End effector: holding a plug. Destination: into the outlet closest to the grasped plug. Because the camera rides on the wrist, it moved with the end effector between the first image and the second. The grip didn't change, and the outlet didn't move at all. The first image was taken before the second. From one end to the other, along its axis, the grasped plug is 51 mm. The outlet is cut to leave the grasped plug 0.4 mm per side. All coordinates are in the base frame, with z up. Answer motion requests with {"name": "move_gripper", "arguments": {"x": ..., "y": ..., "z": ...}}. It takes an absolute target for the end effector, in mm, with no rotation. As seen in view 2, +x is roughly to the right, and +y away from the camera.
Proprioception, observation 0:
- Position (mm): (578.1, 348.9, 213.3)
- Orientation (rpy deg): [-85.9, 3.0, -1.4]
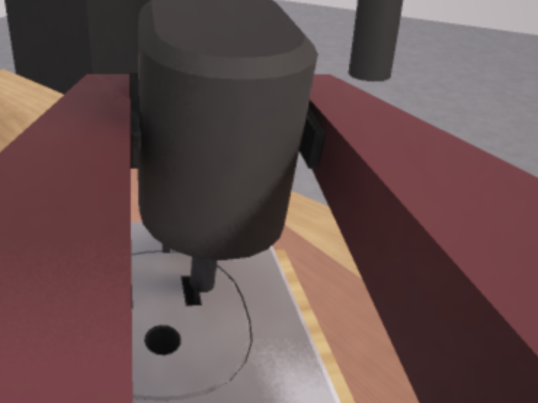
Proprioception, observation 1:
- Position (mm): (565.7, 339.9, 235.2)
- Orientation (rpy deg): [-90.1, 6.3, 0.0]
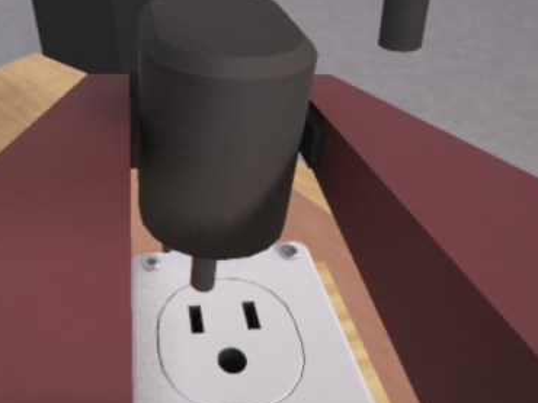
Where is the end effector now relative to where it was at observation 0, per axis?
(-12.4, -9.0, 21.9)
